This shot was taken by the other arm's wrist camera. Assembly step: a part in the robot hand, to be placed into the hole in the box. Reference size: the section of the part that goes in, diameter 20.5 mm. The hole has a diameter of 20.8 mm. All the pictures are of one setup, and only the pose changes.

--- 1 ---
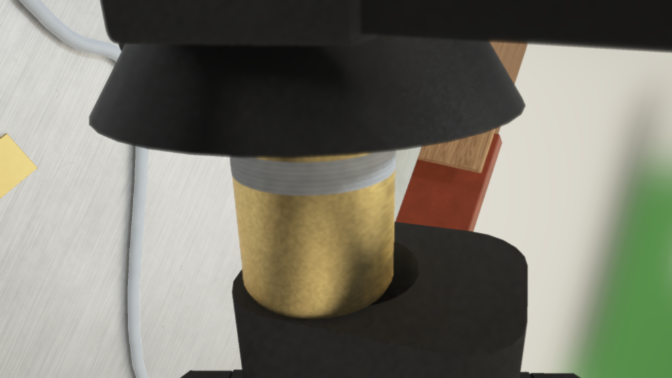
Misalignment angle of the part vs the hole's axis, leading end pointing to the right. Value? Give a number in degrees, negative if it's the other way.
-0.4
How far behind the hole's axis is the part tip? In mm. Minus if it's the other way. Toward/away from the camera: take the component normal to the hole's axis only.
-3
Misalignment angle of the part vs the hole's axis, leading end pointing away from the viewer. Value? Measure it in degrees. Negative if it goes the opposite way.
-0.6
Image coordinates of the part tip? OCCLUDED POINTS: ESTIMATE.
(318, 275)
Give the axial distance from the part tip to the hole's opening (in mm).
0 mm

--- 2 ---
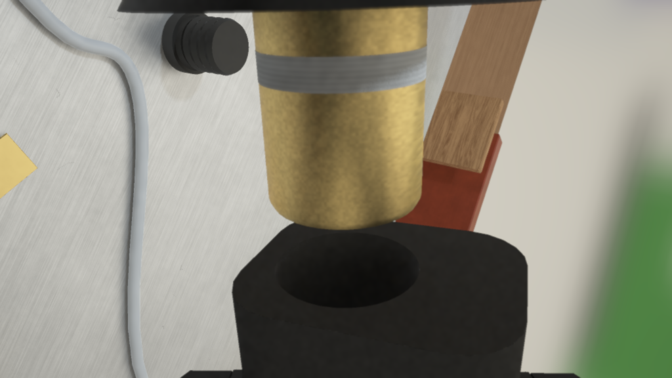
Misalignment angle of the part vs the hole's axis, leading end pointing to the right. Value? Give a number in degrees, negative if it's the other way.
0.0
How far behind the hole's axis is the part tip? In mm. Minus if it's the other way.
0
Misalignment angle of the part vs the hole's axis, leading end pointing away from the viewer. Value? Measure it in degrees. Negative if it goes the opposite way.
0.0
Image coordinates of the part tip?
(345, 197)
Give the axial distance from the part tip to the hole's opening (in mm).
11 mm

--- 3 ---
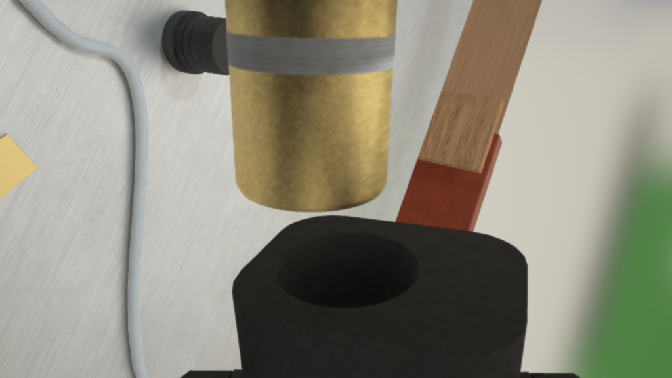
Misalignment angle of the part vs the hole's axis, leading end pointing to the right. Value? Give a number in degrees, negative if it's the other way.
-2.9
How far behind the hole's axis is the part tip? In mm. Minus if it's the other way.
1
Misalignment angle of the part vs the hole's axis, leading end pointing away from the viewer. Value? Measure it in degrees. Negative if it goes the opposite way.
-1.1
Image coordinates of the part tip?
(311, 184)
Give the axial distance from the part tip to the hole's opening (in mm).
12 mm

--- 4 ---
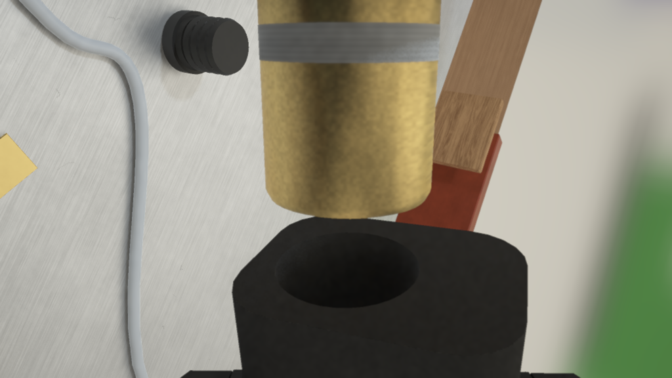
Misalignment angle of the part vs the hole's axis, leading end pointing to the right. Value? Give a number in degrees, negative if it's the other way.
-1.6
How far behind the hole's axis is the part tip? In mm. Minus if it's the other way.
-4
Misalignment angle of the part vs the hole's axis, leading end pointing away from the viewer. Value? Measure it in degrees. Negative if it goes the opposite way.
-5.4
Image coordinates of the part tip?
(348, 192)
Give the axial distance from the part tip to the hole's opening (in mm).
13 mm

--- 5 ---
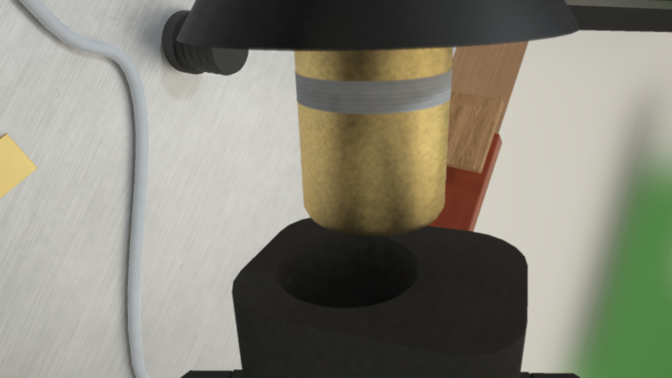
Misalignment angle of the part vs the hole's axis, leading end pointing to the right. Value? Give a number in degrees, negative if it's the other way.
0.0
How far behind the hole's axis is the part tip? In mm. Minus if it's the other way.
5
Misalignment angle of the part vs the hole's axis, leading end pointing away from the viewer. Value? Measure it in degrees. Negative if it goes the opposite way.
0.0
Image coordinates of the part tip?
(373, 205)
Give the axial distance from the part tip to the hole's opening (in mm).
7 mm

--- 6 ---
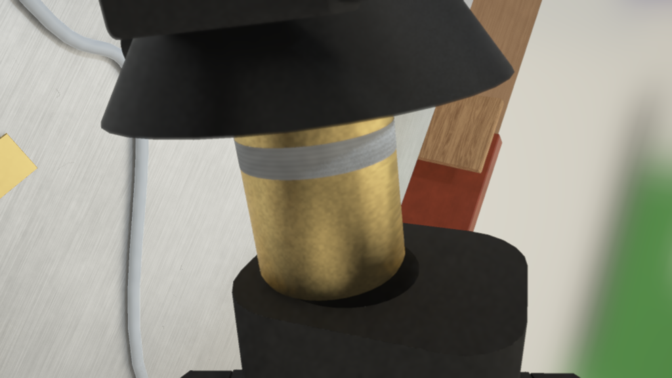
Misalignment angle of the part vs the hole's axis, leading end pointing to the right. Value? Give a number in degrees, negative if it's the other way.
5.1
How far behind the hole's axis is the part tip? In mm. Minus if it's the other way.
-1
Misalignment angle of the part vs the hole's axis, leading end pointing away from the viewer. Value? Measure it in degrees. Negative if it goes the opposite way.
-1.8
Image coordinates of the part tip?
(333, 261)
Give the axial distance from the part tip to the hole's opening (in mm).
1 mm
